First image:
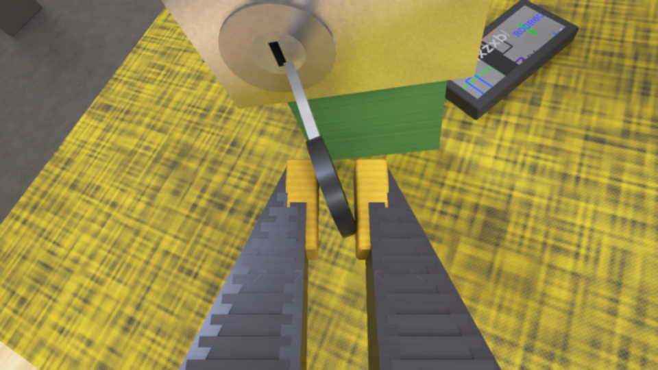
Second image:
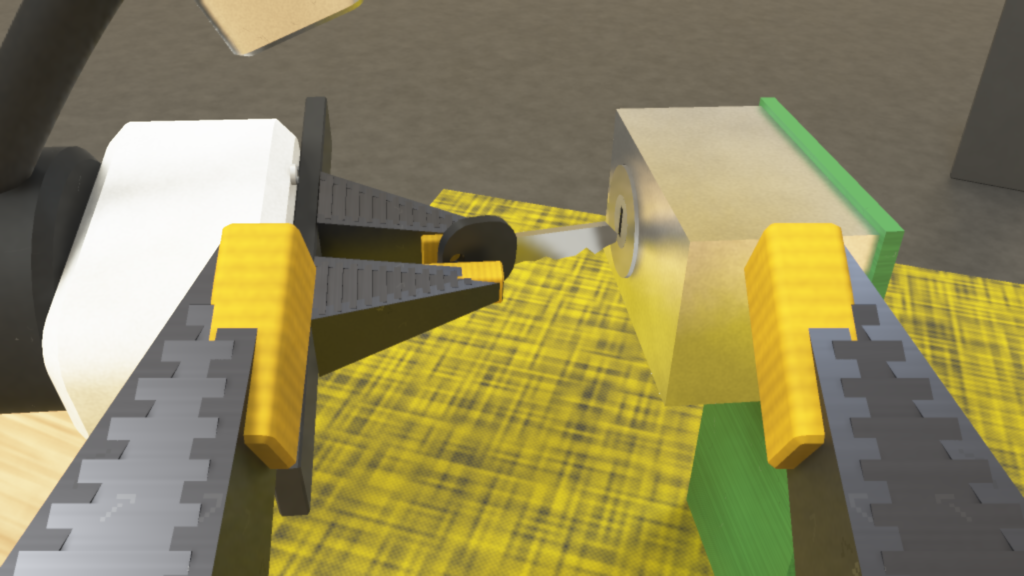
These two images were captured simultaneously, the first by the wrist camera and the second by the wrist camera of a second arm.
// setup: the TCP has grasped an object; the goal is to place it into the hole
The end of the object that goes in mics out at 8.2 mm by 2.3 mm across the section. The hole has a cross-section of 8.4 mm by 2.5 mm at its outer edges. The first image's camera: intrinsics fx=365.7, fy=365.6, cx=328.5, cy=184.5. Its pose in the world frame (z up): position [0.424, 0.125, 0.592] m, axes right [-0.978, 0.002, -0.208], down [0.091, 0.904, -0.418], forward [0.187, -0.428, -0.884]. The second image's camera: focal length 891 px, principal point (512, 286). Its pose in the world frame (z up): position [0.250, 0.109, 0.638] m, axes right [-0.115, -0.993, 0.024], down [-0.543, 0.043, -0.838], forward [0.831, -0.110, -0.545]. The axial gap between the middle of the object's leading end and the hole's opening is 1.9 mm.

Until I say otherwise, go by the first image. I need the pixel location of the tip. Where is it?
(290, 66)

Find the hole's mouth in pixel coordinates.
(278, 54)

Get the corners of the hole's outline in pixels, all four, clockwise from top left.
(267, 42), (277, 41), (288, 65), (278, 66)

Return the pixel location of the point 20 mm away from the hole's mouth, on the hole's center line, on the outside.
(273, 118)

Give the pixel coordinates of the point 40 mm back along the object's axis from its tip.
(334, 191)

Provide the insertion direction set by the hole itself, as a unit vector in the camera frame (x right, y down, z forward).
[0.00, -0.90, 0.43]

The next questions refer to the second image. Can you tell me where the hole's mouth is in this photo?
(620, 221)

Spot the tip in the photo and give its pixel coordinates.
(614, 235)

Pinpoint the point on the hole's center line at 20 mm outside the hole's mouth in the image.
(545, 224)

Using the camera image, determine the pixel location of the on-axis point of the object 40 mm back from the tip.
(473, 255)

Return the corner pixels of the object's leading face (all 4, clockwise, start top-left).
(613, 229), (617, 233), (616, 241), (611, 237)

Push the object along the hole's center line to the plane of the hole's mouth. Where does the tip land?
(621, 235)

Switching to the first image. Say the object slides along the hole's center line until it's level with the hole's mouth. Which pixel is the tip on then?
(290, 60)

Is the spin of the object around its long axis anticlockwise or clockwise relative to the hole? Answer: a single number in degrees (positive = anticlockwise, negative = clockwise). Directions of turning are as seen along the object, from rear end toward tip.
+1

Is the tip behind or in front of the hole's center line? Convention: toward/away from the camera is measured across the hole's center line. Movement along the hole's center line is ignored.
behind

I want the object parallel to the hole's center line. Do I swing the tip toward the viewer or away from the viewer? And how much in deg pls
toward, 11 deg

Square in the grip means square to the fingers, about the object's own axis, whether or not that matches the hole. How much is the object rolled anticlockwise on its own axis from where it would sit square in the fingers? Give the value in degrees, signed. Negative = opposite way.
+14

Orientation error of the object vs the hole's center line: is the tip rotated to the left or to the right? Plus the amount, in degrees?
left, 15 deg

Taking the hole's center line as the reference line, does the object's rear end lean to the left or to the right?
right

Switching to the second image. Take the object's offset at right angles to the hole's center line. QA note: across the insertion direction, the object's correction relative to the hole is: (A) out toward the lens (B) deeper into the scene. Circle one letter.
B

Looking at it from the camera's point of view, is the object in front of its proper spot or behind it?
front
